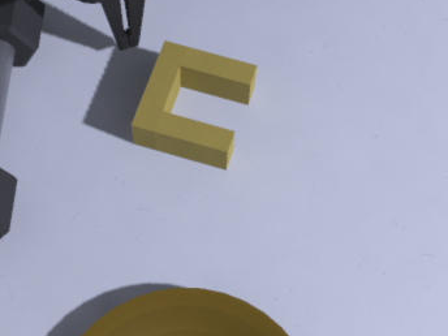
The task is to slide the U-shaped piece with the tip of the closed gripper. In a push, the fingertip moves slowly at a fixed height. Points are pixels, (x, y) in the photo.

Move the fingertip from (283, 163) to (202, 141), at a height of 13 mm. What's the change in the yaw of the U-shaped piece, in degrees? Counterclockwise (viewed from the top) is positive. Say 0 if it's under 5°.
-20
